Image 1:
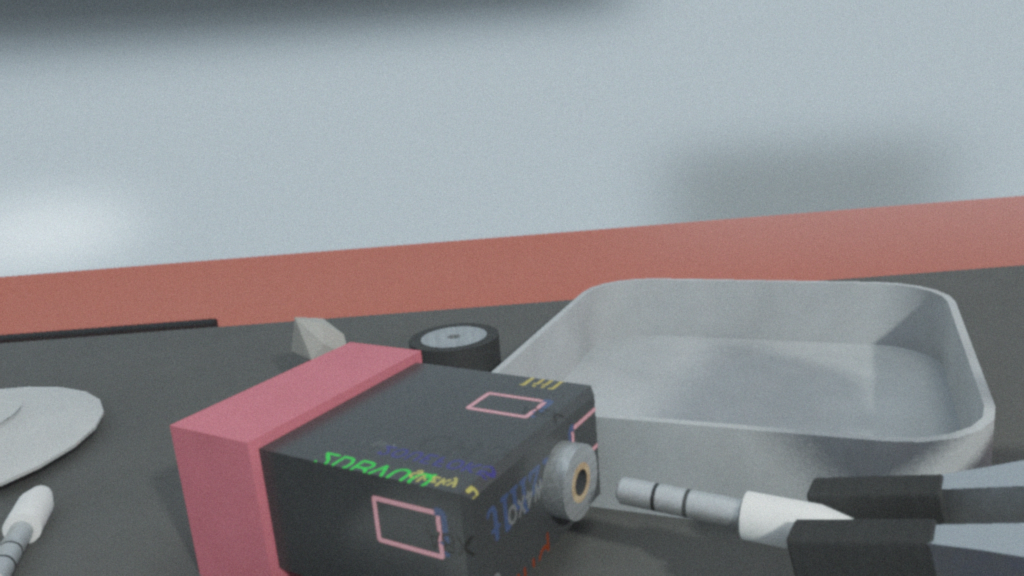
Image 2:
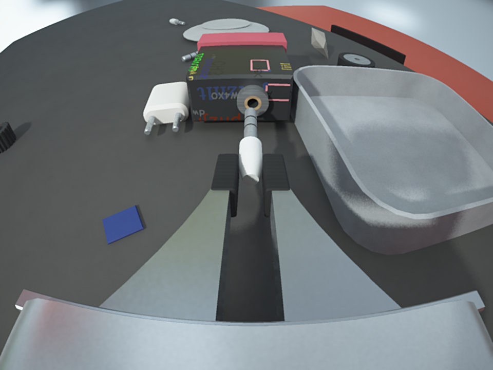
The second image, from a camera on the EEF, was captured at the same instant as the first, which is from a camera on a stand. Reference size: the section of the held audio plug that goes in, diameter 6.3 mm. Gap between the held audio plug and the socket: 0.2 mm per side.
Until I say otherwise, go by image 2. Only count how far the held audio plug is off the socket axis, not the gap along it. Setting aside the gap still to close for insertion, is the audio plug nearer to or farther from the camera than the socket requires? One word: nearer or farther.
nearer
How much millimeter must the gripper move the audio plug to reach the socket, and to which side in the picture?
1.3 mm to the right
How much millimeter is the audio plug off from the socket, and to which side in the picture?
1.3 mm to the left
